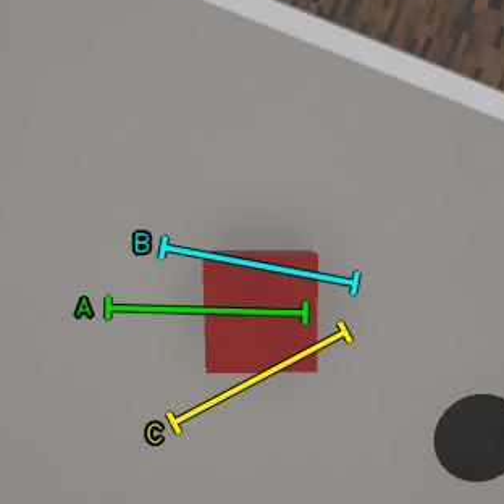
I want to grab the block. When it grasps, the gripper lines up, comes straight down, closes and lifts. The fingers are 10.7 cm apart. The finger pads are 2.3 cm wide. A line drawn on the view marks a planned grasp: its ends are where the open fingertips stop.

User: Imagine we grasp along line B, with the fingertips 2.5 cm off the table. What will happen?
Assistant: It's held firmly, and lifts cleanly.
